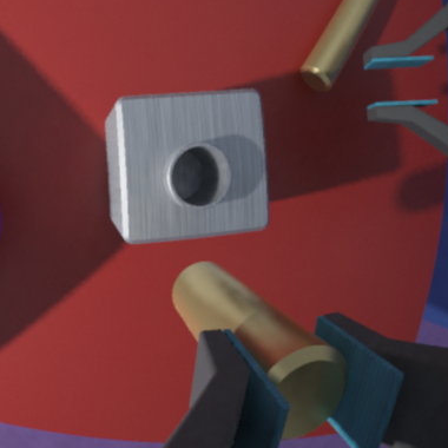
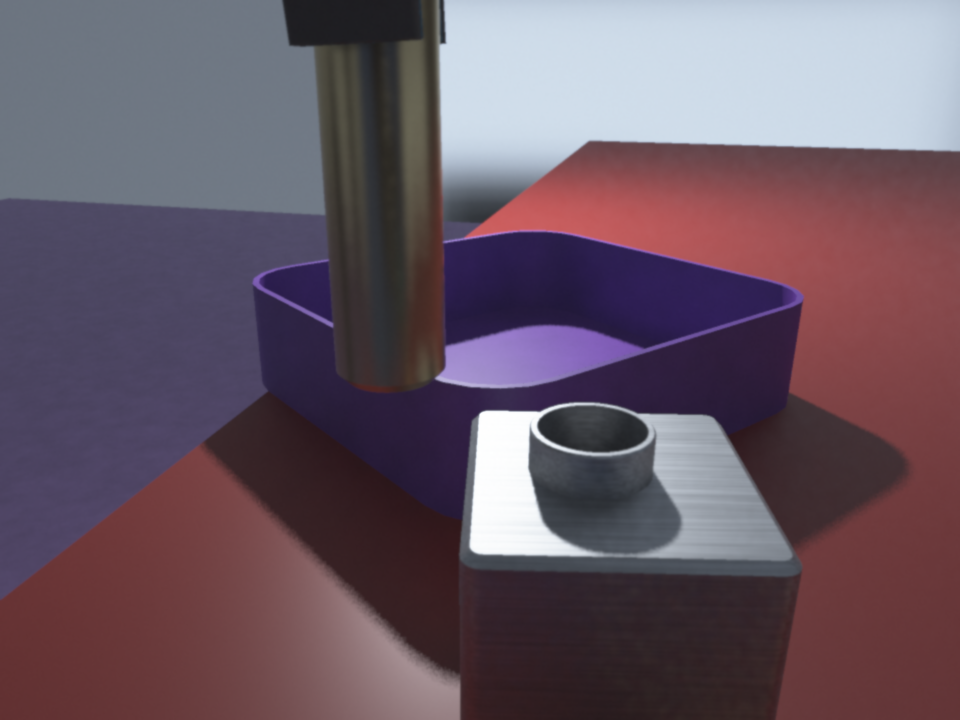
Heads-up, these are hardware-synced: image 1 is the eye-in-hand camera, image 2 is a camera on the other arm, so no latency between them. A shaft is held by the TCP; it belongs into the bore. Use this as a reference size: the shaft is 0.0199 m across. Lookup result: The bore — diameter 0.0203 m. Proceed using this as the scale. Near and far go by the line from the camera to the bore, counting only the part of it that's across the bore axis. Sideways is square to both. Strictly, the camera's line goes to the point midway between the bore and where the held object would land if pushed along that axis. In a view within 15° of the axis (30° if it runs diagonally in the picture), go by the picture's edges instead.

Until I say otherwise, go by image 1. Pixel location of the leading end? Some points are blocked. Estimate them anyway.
[200, 289]

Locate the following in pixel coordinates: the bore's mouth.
[200, 176]

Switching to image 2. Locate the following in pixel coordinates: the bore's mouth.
[592, 427]

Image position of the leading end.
[391, 376]

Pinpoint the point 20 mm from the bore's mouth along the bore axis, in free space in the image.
[598, 322]

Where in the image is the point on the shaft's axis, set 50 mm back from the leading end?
[379, 87]

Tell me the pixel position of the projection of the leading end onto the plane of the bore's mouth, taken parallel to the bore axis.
[393, 416]

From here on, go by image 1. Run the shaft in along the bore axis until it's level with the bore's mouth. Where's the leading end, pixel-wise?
[194, 283]

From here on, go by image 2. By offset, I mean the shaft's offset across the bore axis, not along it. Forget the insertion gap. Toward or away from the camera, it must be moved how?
Toward the camera

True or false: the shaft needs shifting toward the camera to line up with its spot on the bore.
True

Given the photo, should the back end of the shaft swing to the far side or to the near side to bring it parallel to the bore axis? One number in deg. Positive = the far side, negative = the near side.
-1

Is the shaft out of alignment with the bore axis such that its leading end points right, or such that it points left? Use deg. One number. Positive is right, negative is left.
0
